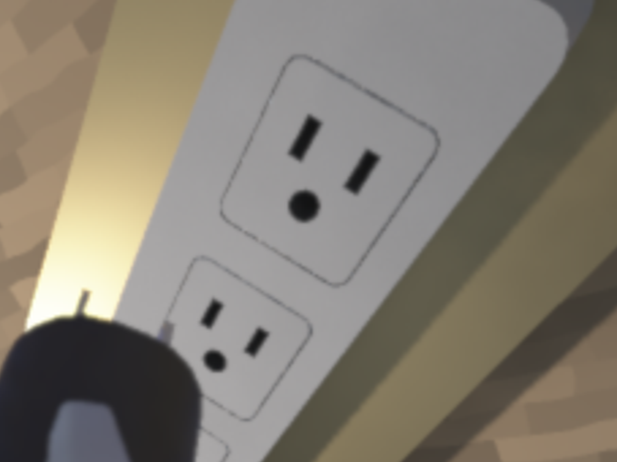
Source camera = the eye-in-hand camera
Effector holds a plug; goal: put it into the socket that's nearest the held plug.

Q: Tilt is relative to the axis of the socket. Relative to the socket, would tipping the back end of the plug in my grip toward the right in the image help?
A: No

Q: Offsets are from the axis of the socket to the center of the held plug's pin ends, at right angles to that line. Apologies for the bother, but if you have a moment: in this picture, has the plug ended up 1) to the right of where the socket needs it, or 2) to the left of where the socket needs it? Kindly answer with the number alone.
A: 2

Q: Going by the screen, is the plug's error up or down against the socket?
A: The error is up on the screen.

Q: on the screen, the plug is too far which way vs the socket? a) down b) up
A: b

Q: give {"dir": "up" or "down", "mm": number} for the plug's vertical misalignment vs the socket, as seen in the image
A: {"dir": "up", "mm": 4.3}
